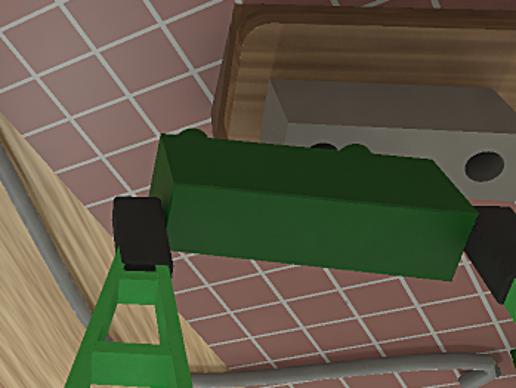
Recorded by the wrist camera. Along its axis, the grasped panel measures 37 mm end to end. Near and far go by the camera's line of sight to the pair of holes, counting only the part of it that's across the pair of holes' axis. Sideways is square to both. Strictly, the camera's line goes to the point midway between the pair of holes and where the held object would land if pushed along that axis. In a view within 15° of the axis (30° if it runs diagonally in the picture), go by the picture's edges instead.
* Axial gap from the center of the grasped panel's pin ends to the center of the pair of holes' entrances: 12.0 mm
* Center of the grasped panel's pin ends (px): (270, 149)
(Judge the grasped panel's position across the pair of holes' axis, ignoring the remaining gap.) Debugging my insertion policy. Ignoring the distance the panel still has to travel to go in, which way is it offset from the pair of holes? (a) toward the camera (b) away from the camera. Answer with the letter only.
a
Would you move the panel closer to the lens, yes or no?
No
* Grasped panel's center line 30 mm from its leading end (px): (304, 216)
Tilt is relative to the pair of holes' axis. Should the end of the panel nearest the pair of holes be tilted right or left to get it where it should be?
right
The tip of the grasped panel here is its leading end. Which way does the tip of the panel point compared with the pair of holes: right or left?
Left
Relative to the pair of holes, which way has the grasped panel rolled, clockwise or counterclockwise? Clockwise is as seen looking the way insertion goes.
Clockwise
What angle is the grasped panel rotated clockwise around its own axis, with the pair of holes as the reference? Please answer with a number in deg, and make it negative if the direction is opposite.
4
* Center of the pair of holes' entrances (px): (401, 162)
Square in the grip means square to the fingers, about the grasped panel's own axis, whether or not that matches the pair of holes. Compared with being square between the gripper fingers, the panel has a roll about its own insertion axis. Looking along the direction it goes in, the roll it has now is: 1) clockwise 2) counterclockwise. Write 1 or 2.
1
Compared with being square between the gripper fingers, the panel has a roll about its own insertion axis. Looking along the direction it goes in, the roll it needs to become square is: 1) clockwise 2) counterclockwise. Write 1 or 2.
2
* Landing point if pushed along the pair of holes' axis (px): (262, 127)
